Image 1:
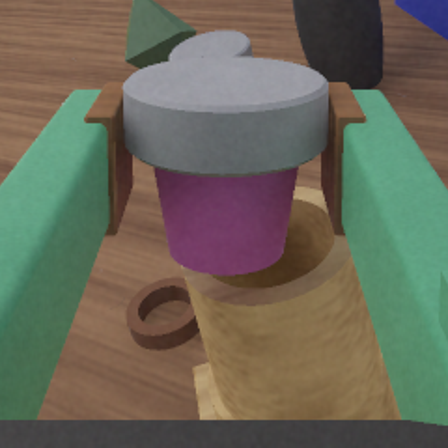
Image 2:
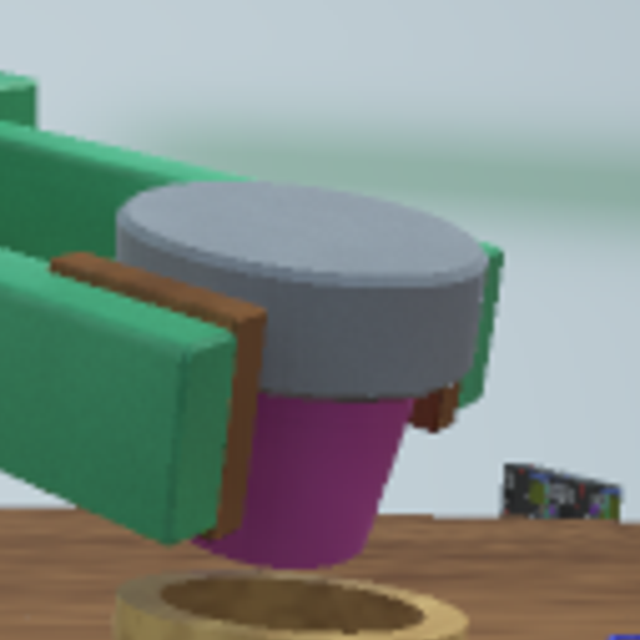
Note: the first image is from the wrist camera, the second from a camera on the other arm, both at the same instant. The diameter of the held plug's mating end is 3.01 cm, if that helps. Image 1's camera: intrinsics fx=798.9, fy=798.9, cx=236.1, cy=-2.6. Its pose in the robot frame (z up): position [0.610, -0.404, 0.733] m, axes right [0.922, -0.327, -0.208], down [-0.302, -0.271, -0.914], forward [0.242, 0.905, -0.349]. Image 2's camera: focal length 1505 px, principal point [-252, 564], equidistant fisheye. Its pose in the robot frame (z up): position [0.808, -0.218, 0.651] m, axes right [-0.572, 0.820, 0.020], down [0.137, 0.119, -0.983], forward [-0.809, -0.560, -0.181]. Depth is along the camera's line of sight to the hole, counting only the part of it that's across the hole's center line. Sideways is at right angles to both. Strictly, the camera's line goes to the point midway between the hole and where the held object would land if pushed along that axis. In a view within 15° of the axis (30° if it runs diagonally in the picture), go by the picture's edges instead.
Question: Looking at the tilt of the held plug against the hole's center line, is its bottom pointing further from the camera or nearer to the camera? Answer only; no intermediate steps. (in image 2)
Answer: Further
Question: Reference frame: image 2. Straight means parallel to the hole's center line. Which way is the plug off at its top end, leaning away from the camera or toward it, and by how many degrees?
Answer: Toward the camera, 17°
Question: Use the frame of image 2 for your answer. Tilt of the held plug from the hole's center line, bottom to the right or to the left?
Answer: Left
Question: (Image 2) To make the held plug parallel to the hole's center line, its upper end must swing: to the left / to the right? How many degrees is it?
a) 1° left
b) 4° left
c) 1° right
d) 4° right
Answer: b
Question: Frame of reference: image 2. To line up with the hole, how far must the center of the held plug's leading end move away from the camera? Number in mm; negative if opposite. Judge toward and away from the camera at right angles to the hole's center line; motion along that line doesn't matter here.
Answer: -11.7
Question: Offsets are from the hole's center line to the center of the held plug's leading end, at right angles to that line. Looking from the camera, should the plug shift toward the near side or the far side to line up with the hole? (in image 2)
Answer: Near side
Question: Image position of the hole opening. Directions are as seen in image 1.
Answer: [267, 239]
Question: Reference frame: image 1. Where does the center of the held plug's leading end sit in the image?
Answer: [226, 247]
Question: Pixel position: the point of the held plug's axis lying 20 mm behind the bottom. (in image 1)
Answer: [226, 156]
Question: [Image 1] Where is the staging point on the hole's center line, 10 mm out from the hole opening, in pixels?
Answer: [258, 203]
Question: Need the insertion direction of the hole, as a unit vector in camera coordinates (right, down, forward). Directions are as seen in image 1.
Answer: [0.21, 0.91, 0.35]
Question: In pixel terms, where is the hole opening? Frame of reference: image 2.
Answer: [292, 603]
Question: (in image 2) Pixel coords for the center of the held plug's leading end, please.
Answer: [268, 522]
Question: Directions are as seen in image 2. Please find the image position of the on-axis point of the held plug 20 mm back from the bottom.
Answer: [289, 364]
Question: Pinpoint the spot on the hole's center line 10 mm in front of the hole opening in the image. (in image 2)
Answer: [299, 515]
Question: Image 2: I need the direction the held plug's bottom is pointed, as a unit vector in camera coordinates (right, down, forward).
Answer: [0.02, 0.89, 0.46]
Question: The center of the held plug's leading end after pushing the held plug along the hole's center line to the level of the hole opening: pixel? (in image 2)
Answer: [264, 582]
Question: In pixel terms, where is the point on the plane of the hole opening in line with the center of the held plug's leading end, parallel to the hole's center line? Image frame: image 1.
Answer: [233, 274]
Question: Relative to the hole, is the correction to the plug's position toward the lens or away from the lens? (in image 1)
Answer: Away from the lens
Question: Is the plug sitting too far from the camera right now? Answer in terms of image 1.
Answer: No
